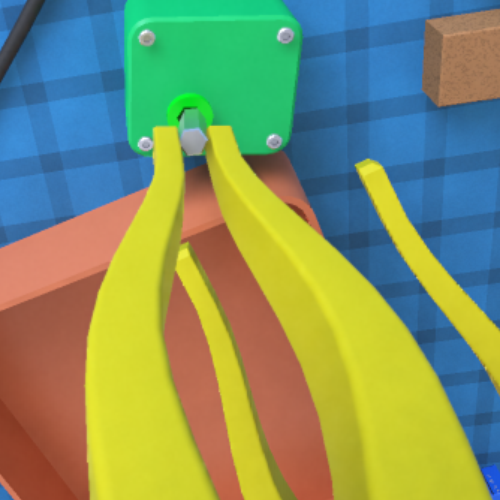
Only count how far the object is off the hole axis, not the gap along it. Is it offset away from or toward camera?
Toward

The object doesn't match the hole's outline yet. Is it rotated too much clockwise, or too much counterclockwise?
It's rotated too much counterclockwise.

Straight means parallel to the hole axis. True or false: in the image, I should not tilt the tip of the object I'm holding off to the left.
False

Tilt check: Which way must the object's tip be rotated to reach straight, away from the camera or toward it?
The tip must be rotated 18° toward the camera.

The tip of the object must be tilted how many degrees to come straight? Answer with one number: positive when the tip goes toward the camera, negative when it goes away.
+18°
